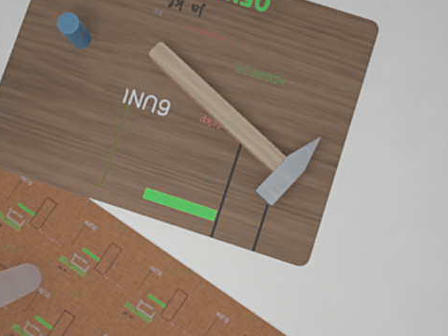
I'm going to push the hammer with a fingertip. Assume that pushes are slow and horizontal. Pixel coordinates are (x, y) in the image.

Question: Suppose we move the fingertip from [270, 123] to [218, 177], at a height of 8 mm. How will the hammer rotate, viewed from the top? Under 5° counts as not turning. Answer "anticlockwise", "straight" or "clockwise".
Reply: anticlockwise
